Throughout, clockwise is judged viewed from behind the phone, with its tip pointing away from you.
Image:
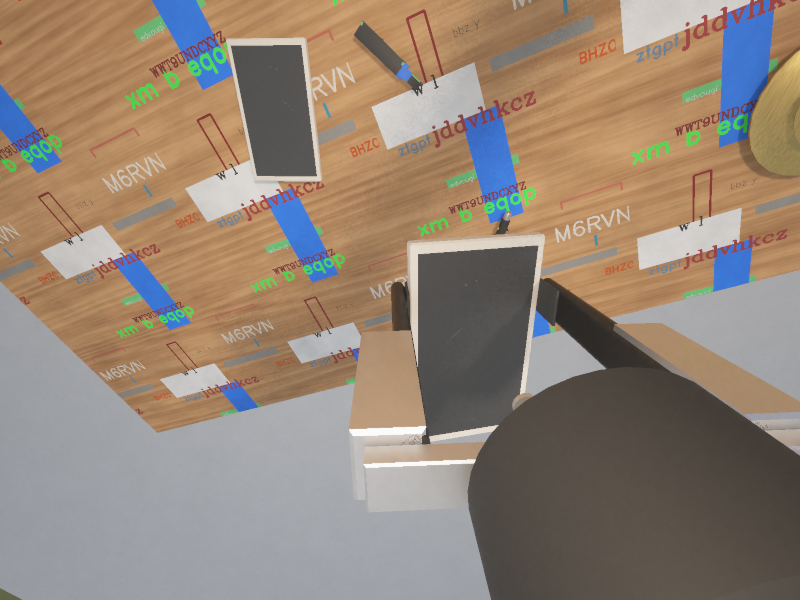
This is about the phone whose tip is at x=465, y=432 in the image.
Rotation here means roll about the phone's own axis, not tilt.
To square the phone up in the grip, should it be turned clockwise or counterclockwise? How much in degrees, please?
9° clockwise

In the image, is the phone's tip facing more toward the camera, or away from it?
away
